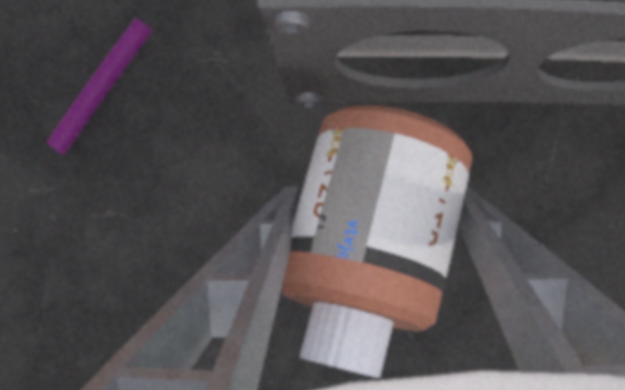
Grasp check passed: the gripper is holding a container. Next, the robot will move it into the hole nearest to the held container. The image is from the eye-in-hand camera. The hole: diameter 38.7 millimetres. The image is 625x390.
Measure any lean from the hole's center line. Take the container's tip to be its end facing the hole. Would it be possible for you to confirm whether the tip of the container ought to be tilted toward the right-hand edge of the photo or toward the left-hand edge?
It ought to be tilted toward the left-hand edge.
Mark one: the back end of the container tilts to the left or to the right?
left
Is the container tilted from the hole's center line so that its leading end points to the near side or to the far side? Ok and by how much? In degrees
far side, 8°
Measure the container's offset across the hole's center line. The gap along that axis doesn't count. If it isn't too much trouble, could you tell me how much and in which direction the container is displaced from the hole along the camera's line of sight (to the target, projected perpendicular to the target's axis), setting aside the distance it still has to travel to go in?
6.4 mm away from the camera
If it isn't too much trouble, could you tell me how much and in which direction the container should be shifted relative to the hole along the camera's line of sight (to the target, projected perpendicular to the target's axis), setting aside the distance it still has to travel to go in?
6.4 mm toward the camera
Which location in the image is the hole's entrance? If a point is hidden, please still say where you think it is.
(422, 62)
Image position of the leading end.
(398, 135)
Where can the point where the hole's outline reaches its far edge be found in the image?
(421, 87)
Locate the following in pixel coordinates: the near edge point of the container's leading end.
(399, 109)
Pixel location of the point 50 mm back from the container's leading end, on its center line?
(343, 354)
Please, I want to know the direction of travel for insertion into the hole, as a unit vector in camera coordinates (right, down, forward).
[-0.01, -0.99, 0.14]
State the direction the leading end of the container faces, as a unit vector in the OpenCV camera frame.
[0.25, -0.94, 0.25]
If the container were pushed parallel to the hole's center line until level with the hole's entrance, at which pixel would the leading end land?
(397, 72)
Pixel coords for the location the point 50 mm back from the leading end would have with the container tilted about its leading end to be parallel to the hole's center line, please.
(401, 360)
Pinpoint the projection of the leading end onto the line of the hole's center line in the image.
(424, 127)
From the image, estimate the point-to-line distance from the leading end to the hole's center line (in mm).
8.6 mm
